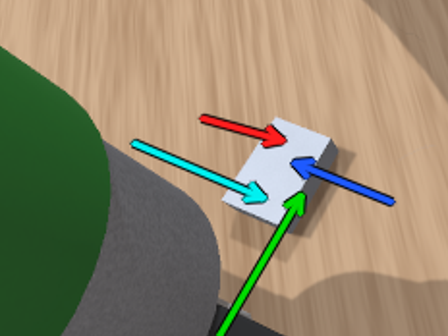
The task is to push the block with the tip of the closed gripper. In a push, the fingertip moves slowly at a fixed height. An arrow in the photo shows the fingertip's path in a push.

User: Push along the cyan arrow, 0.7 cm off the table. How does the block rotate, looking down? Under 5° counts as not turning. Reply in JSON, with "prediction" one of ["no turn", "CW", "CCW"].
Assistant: {"prediction": "CCW"}
